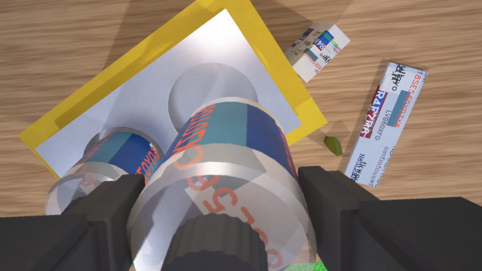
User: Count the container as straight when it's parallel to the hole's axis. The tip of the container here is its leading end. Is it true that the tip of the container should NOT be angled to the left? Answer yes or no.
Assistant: no
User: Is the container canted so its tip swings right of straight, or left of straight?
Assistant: Right
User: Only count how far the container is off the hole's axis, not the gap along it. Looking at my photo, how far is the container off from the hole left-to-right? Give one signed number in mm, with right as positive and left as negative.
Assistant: +11.3 mm
